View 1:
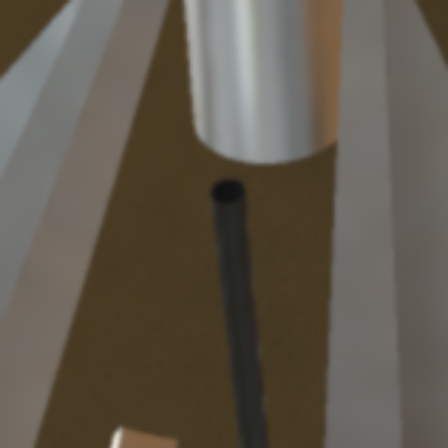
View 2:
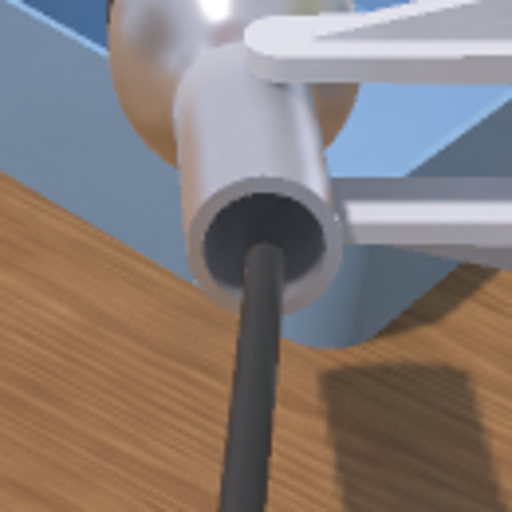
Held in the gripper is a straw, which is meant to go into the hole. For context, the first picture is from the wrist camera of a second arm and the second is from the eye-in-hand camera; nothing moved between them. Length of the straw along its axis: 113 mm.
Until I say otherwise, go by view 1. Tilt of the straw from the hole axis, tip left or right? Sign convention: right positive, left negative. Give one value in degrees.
-1
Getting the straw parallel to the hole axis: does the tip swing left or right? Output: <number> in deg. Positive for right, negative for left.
1
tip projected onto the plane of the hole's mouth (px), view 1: (222, 111)
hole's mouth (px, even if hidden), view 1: (272, 114)
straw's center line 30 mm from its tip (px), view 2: (248, 445)
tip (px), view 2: (266, 261)
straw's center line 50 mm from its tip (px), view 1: (252, 433)
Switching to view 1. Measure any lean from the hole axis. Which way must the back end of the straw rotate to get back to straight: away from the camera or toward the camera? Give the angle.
Toward the camera, 8°
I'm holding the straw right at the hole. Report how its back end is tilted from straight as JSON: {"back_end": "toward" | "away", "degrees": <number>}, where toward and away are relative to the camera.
{"back_end": "away", "degrees": 8}
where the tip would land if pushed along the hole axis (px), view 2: (258, 202)
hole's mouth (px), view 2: (265, 250)
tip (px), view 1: (227, 191)
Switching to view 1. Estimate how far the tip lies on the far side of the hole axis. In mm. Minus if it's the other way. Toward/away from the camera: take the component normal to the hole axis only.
1.3
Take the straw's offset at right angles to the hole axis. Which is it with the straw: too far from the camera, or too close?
Too far from the camera, 1.3 mm.
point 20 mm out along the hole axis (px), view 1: (278, 249)
